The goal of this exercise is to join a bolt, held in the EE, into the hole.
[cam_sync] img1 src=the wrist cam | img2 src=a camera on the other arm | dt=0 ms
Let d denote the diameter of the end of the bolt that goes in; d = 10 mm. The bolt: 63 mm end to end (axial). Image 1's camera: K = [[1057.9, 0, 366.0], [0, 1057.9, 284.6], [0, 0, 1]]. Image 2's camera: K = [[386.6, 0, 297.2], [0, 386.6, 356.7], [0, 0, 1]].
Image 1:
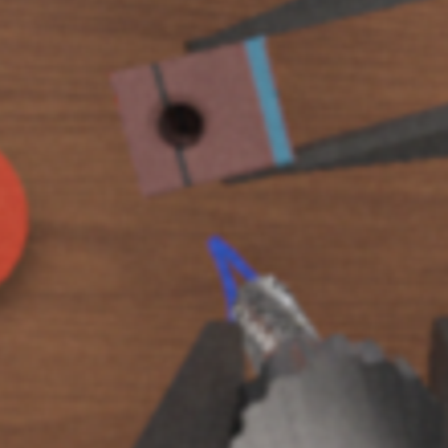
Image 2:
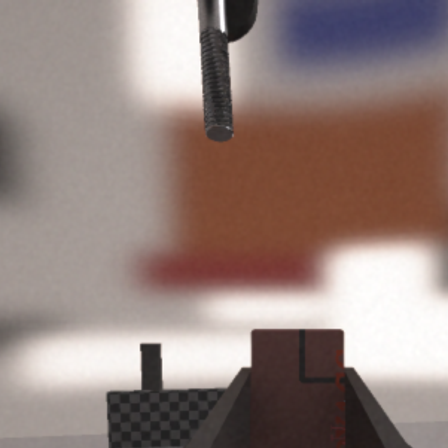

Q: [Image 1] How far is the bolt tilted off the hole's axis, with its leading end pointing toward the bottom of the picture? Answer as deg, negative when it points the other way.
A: -2
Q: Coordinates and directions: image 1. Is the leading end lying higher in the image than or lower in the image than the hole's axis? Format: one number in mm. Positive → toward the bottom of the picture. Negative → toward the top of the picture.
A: 24
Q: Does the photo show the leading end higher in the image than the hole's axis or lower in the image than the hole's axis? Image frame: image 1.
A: lower
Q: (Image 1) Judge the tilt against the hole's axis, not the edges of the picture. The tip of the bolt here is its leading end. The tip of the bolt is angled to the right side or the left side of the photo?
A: It is angled to the left side.
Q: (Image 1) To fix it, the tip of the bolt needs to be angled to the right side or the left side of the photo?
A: It needs to be angled to the right side.
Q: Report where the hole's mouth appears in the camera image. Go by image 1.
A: (180, 126)
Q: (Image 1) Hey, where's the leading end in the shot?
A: (261, 306)
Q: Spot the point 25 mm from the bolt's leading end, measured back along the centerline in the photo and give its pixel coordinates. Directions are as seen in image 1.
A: (286, 353)
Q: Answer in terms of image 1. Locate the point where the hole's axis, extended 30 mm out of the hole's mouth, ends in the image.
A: (173, 137)
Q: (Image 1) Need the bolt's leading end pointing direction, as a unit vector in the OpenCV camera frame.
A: [-0.23, -0.24, 0.94]
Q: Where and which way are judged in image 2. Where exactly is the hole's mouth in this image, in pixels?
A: (296, 338)
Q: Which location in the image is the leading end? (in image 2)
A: (219, 134)
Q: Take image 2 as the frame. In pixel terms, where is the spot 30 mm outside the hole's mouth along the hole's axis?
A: (296, 256)
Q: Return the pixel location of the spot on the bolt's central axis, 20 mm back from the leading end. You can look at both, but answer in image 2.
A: (216, 76)
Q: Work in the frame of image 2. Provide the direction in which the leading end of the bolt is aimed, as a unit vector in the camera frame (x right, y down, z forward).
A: [0.06, 1.00, 0.01]
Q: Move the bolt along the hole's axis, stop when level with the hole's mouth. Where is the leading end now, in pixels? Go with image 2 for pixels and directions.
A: (215, 334)
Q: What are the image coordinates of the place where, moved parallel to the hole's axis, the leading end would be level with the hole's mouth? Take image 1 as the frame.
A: (252, 233)
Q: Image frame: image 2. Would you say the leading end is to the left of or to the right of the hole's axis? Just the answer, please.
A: left
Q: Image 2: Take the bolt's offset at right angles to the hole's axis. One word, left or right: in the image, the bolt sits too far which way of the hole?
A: left
